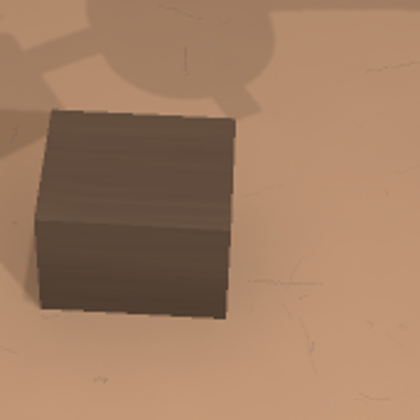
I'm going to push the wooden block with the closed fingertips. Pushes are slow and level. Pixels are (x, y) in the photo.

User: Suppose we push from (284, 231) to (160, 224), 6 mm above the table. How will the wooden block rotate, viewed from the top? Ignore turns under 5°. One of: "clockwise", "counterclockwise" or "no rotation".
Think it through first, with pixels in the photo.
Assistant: In the photo, it goes mostly left.
The center of mass is at (138, 213). Projected to the push's height, it's at (138, 246).
The push's line passes above the center of mass.
Pushing left, above the center of mass, turns it counterclockwise.
Answer: counterclockwise
